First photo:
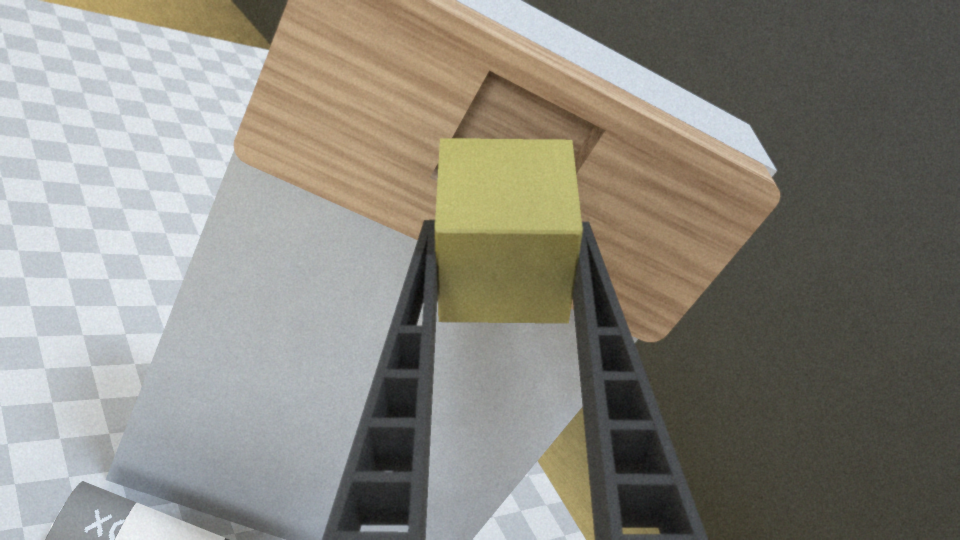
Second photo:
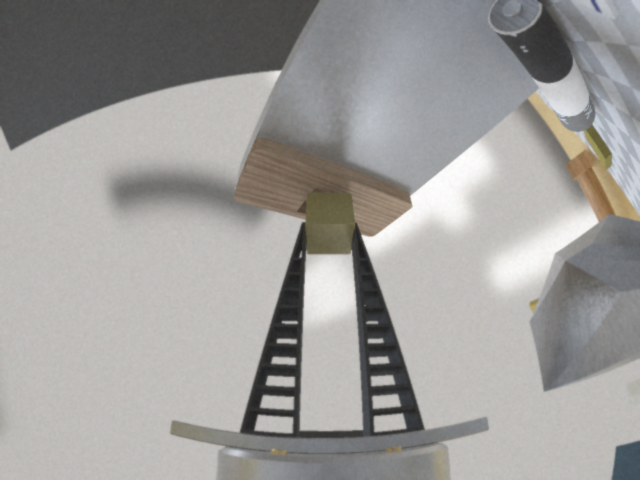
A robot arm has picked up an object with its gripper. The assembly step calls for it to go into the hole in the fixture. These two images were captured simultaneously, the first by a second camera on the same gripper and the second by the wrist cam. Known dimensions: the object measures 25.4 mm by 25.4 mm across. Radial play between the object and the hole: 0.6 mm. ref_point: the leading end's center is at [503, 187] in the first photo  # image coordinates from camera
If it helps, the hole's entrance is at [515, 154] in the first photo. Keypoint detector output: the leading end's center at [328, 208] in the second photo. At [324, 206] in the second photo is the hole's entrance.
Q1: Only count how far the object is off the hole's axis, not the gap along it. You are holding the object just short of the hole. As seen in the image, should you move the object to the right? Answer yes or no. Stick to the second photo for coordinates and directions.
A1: No

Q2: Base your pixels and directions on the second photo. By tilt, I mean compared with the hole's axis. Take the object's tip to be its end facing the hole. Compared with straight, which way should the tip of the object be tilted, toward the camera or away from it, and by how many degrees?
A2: Toward the camera, 13°

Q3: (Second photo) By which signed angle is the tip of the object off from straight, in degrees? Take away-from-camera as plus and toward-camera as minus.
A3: +13°

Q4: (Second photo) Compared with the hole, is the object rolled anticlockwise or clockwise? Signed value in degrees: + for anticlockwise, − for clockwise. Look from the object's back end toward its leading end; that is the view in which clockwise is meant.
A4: +27

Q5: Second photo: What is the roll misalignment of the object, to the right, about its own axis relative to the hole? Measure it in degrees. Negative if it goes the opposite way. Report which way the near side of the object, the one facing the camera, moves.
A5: -27

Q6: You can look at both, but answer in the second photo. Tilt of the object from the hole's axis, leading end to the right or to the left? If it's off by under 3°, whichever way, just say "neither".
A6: neither

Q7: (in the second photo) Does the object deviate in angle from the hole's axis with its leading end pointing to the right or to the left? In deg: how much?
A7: 0°

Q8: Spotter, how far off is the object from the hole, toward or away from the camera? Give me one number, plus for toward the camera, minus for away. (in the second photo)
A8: +4.5 mm

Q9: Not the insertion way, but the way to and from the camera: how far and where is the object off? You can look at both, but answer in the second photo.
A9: 4.5 mm too close to the camera
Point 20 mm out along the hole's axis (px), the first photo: [517, 202]
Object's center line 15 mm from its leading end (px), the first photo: [505, 239]
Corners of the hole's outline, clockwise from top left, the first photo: [489, 70], [605, 130], [539, 229], [429, 178]
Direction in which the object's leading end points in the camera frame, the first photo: [0.00, -0.74, 0.67]
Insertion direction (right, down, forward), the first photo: [0.02, -0.57, 0.82]
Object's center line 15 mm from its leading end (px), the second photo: [329, 226]
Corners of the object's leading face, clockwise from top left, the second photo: [308, 192], [350, 193], [347, 223], [308, 223]
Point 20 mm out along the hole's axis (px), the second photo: [325, 233]
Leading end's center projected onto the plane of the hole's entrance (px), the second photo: [328, 201]
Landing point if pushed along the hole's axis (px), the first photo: [503, 174]
